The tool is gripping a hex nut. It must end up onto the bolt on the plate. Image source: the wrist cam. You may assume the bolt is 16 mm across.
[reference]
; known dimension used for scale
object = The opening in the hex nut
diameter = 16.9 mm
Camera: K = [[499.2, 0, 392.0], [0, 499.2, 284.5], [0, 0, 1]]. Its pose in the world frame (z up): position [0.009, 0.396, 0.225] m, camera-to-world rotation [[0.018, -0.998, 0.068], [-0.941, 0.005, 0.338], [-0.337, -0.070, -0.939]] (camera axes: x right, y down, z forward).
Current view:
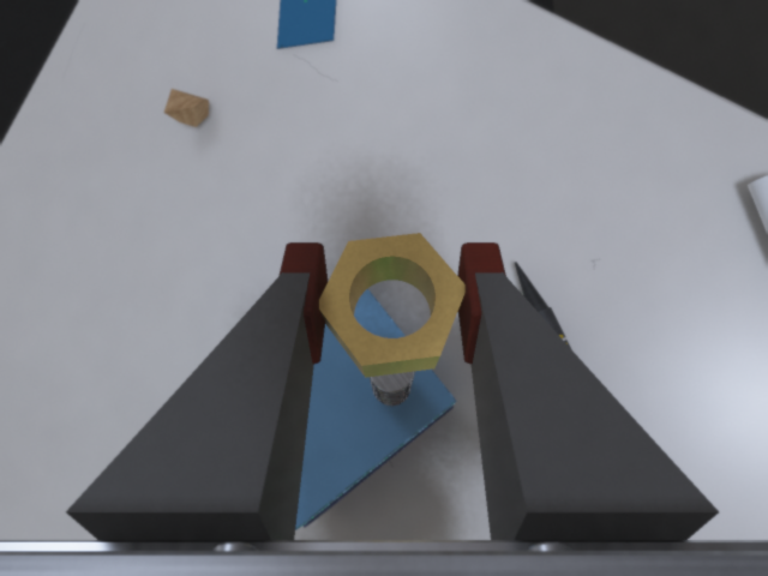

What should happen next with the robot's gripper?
It's lined up and straight, so guide it straight on.
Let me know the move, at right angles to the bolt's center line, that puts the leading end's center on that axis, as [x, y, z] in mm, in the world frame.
[-0.1, 0.2, 0.1]
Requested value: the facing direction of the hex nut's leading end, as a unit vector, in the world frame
[-0.27, 0.32, -0.91]
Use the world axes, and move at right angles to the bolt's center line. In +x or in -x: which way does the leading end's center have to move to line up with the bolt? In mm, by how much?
0 mm
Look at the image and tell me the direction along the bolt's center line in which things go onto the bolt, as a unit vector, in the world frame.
[-0.28, 0.32, -0.91]
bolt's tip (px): [391, 369]
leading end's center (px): [392, 315]
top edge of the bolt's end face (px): [391, 348]
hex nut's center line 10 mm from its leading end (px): [392, 301]
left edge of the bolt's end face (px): [370, 369]
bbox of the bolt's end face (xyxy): [370, 348, 412, 390]
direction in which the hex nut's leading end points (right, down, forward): [0.00, 0.34, 0.94]
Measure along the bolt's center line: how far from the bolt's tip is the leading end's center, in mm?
Hard to tell when looking along the axis: probably 57 to 76 mm. A side view would help.
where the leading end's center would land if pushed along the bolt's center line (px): [392, 368]
